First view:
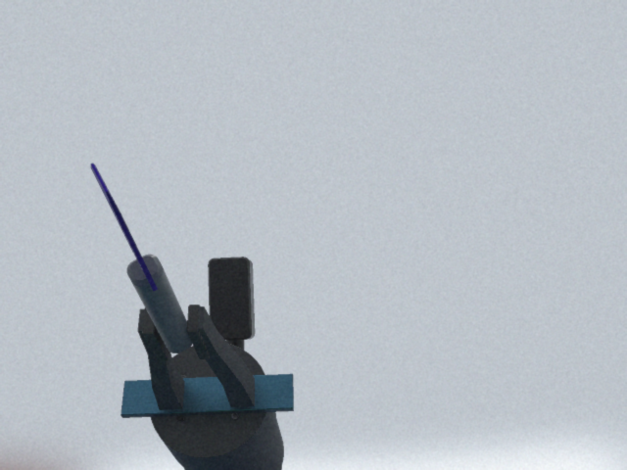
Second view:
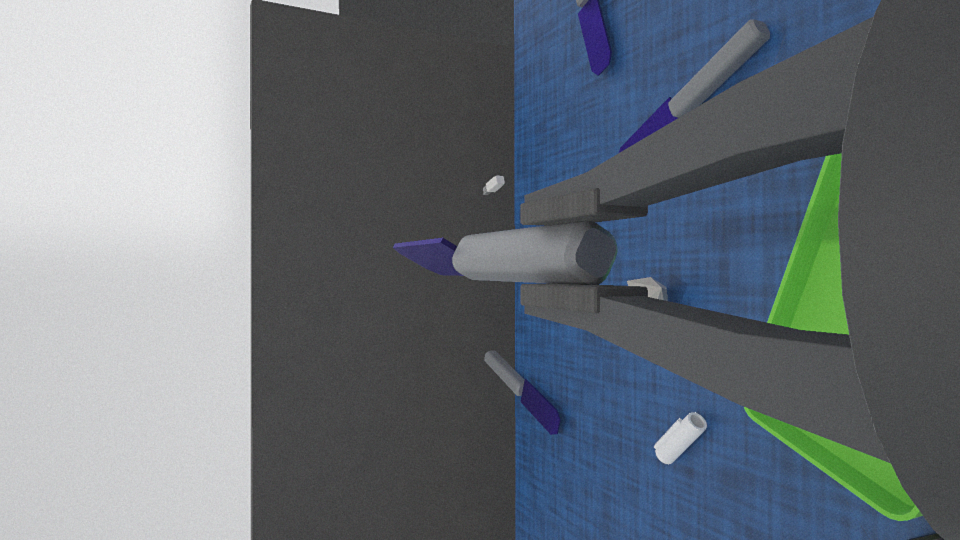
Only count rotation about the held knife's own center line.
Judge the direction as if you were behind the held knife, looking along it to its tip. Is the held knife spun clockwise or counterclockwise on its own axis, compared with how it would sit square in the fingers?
Clockwise
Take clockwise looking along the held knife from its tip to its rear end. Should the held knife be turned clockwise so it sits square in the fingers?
Yes
